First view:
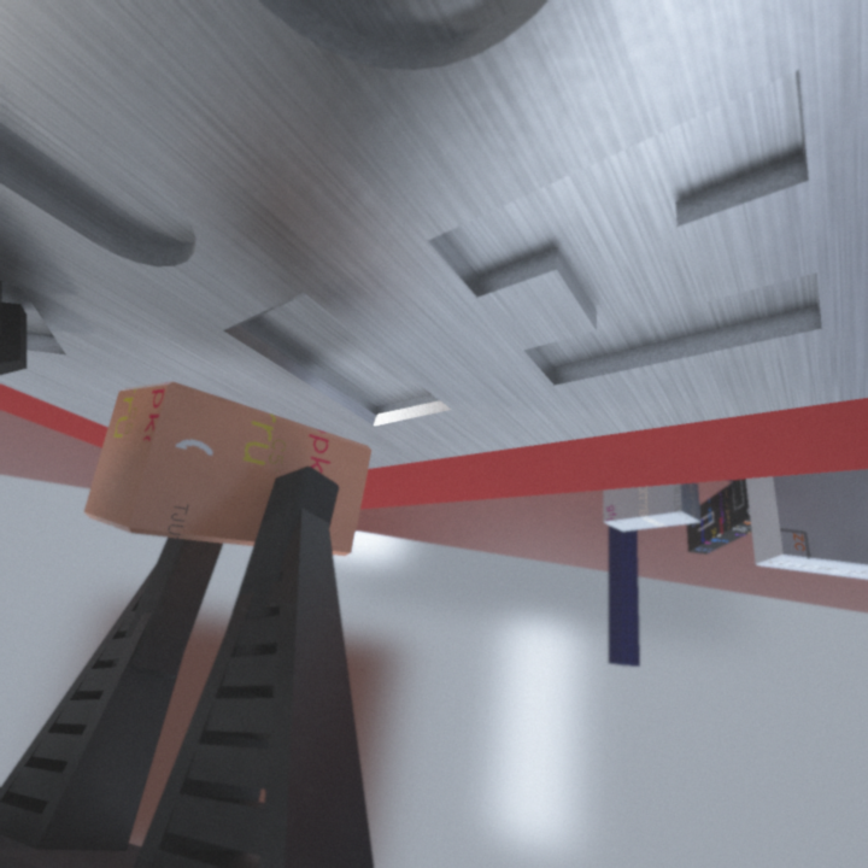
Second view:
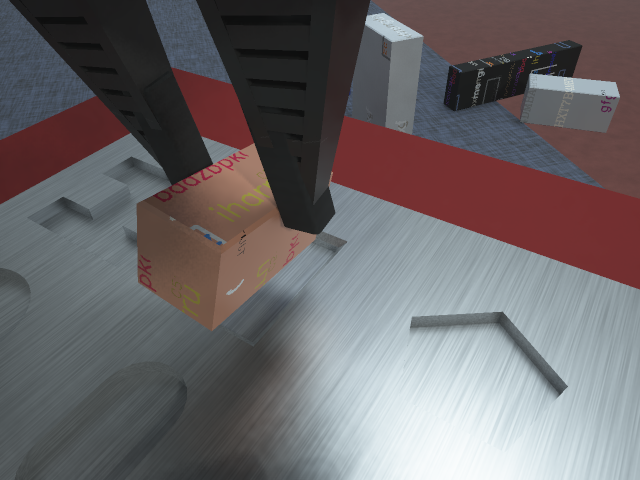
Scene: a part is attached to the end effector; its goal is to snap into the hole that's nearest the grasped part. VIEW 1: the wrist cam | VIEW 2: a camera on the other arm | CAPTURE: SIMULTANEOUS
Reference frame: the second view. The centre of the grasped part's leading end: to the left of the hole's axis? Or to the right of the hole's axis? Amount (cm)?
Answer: left, 0.80 cm
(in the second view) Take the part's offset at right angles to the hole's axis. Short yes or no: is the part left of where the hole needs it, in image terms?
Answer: Yes
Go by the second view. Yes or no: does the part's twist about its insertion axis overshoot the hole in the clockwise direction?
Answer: No
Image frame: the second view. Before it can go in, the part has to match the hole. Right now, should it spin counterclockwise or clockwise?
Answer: clockwise
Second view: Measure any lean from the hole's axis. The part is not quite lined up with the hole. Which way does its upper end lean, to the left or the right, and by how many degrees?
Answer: To the right, 13°
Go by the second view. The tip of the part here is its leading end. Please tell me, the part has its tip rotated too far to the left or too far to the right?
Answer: Too far to the left.
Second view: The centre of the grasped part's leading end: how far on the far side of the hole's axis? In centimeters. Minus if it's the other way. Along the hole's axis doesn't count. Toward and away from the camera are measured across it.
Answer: -1.28
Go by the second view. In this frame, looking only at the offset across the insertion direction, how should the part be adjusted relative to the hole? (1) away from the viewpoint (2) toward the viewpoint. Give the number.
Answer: 1
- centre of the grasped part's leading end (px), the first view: [257, 419]
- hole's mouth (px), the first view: [346, 373]
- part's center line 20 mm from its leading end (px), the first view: [231, 528]
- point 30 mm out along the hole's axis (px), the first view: [313, 508]
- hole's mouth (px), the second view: [269, 271]
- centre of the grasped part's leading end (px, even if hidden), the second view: [235, 261]
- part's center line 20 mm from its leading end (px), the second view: [245, 190]
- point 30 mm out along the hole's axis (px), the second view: [258, 181]
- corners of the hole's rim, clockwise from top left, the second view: [190, 304], [282, 219], [339, 242], [252, 337]
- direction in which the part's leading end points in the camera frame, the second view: [-0.21, 0.76, 0.61]
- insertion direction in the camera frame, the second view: [0.02, 0.75, 0.66]
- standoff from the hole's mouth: 1.75 cm
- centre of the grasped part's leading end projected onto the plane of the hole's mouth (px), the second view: [244, 310]
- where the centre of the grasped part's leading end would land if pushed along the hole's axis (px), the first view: [281, 339]
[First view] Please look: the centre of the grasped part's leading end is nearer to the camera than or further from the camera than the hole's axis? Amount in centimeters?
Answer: nearer, 0.57 cm
